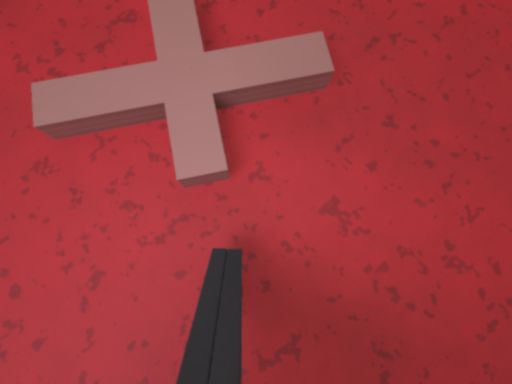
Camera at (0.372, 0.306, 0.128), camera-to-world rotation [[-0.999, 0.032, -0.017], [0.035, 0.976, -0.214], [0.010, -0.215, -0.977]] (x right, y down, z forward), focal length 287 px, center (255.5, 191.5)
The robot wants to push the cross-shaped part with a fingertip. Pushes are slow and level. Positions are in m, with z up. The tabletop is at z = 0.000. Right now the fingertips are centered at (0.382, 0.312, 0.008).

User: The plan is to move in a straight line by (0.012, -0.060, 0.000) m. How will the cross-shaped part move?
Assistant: It slides along with almost no turn.

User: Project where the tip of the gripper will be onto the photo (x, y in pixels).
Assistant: (199, 132)

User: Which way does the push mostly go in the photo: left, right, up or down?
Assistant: up

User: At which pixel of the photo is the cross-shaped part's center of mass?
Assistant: (188, 86)
